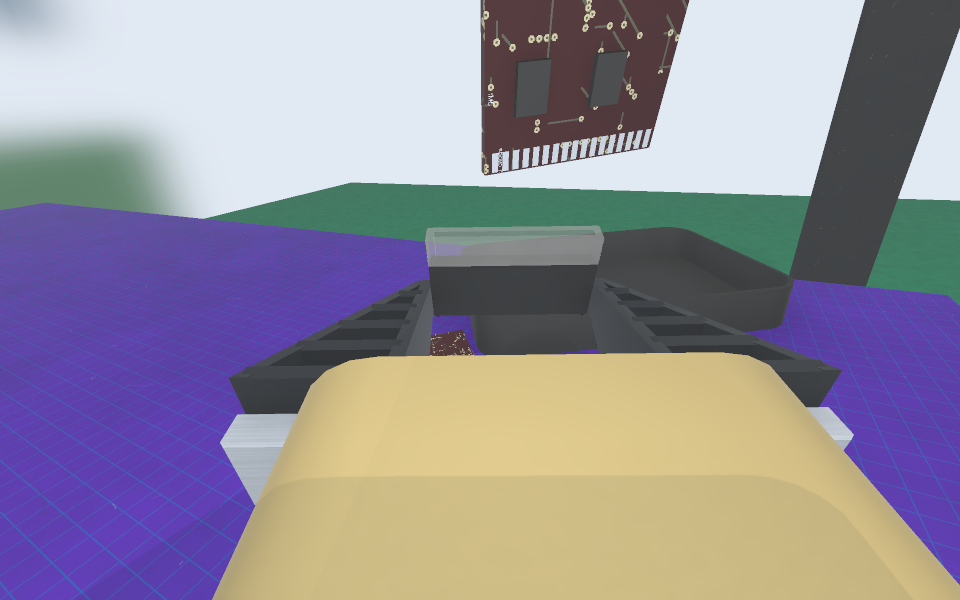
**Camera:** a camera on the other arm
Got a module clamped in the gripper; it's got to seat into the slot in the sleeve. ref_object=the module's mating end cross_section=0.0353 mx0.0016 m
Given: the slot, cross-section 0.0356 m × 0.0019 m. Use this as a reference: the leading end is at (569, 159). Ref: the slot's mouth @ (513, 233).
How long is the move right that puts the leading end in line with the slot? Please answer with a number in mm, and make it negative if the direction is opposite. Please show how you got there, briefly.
Leading end at (569, 159), slot at (513, 233)
Gap along the axis ≈ 16.9 mm
Pushed straight in, it lands at (558, 233)
Its miss has a component of 44.5 px right
Scale that way ≈ 4.55 px/mm
Offset = 44.5 / 4.55 = 9.8 mm
Answer: -9.8
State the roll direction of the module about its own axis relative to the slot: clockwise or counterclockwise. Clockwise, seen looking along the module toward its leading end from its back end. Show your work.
Across its leading end, its midline runs from (483, 174) to (646, 146)
Matched to the slot, that would run from (477, 161) to (660, 158)
So it's rolled about 19° counterclockwise
Answer: Counterclockwise
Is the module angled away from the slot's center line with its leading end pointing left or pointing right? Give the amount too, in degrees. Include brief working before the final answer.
Leading end at (569, 159)
20 mm back along its center line: (586, 39)
If it were straight, that would be at (586, 39)
The difference has a component of 0.0 px left
At about 6.35 px/mm, that's 0.0 / 6.35 = 0.0 mm
Its back end leans asin(0.0 / 20) = 0° that way
Answer: 0°
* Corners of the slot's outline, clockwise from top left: (434, 231), (593, 229), (595, 234), (433, 236)
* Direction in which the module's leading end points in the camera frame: [0.01, 0.73, 0.68]
